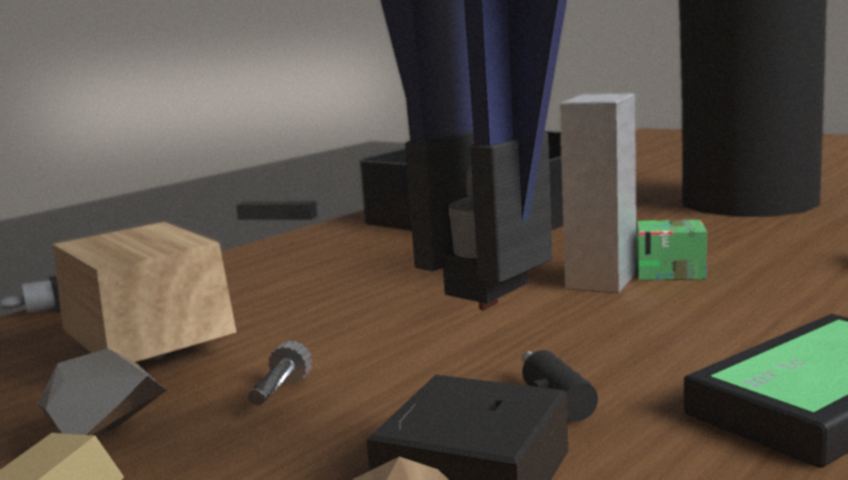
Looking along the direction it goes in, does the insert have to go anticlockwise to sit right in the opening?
Yes
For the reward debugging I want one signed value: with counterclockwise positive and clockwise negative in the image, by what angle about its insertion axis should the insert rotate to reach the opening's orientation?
16°
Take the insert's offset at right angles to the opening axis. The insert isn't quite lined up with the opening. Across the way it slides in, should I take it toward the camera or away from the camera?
away
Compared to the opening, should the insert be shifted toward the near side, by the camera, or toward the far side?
Toward the far side, 2 mm.
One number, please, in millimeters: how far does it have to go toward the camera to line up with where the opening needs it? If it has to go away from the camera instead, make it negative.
-2 mm
